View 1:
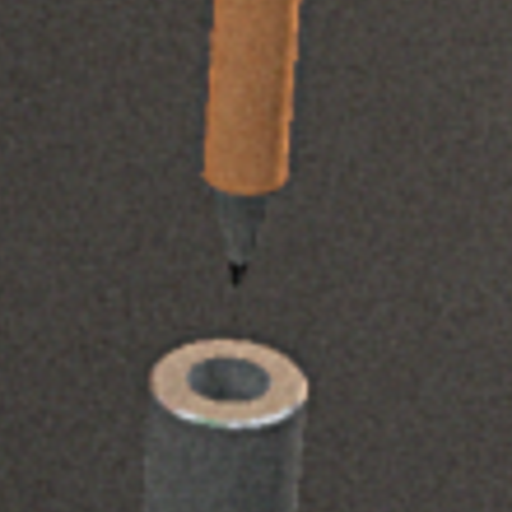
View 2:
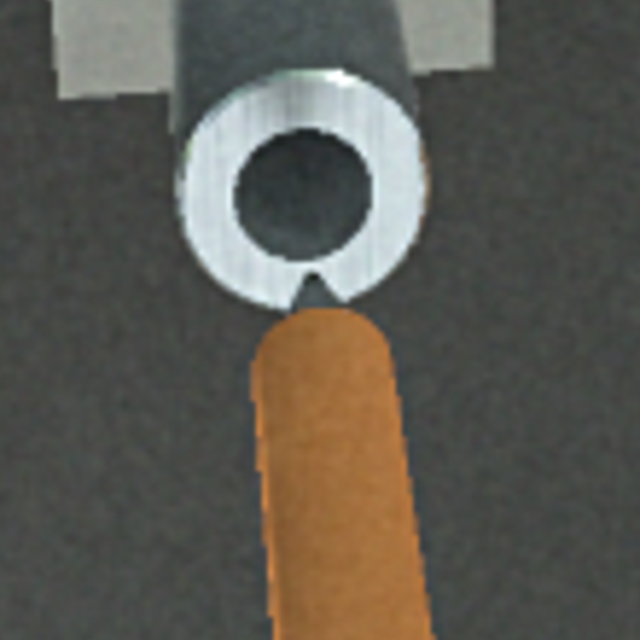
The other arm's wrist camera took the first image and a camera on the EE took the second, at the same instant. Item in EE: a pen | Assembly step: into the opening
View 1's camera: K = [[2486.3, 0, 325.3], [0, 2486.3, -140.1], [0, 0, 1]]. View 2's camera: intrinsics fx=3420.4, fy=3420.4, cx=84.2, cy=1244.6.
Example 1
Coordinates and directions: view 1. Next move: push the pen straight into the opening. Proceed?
Yes. It's lined up and straight, so guide it straight in.
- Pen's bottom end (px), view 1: [236, 285]
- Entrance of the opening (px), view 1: [228, 379]
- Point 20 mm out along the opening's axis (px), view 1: [242, 196]
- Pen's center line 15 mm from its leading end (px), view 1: [246, 145]
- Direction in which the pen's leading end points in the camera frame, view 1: [-0.08, 0.94, 0.34]
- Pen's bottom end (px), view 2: [311, 276]
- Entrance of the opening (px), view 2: [303, 196]
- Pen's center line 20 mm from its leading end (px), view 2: [330, 443]
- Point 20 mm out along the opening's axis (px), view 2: [320, 349]
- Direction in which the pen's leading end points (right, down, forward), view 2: [0.00, -0.66, 0.75]
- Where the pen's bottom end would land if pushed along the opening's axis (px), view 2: [302, 199]
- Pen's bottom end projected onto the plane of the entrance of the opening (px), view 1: [229, 378]
